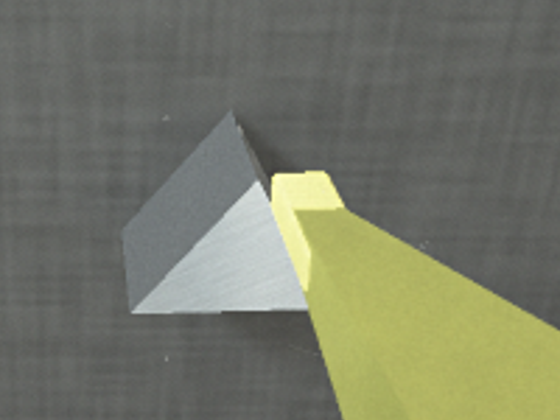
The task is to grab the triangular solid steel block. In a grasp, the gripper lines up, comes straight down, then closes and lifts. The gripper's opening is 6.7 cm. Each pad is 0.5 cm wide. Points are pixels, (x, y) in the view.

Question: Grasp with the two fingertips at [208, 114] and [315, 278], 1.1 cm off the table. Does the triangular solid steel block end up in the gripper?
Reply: Yes
